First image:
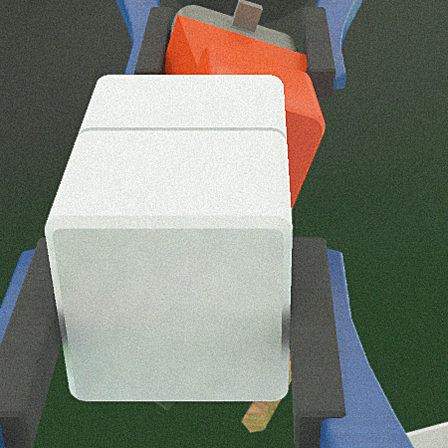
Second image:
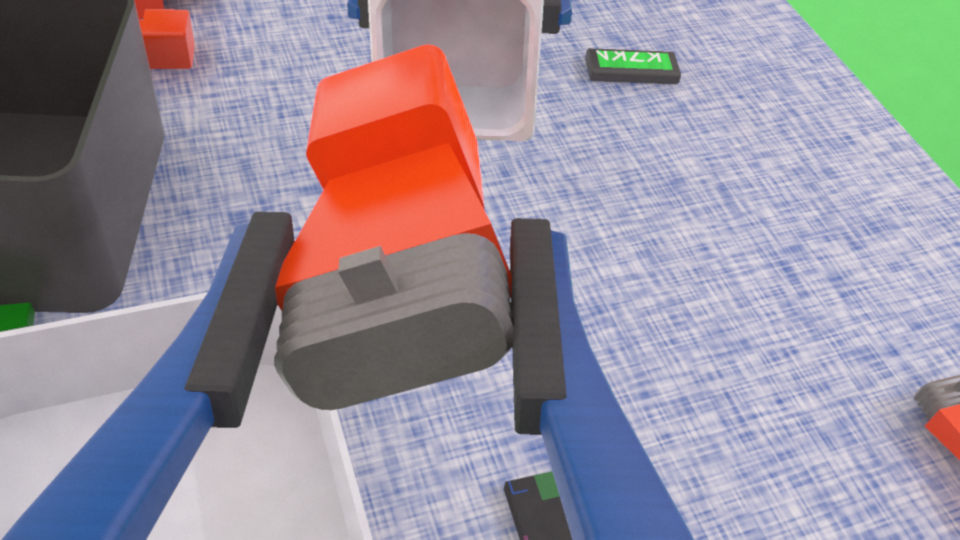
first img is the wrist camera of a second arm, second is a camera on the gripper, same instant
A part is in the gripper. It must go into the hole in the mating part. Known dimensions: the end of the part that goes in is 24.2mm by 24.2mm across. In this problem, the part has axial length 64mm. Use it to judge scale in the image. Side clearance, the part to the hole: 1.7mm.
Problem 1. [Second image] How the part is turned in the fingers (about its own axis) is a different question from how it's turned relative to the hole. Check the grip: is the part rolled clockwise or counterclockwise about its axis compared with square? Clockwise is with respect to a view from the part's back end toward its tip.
Counterclockwise
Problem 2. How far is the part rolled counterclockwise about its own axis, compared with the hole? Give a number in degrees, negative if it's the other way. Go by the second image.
19.3
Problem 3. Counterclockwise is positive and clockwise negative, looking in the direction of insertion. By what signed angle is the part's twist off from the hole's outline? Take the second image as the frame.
+19.3°
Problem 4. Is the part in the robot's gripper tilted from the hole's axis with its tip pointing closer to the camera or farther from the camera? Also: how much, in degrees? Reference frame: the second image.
Closer, 0.6 degrees
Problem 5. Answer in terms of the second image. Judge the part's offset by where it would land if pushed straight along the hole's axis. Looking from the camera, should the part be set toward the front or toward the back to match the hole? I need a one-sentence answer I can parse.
It should be set toward the front.
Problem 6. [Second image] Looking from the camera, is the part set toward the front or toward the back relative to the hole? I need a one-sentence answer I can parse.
It is set toward the back.
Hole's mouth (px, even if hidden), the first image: [193, 158]
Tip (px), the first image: [249, 158]
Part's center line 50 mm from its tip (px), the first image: [236, 63]
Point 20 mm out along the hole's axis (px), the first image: [198, 111]
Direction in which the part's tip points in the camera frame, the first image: [0.07, 0.55, -0.83]
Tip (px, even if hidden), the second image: [399, 115]
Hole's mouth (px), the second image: [455, 66]
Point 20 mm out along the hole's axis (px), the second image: [451, 116]
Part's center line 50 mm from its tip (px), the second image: [395, 288]
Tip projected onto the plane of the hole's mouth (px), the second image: [403, 90]
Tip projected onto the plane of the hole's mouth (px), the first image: [249, 184]
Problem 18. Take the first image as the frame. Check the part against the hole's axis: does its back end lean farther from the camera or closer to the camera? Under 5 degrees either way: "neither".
neither
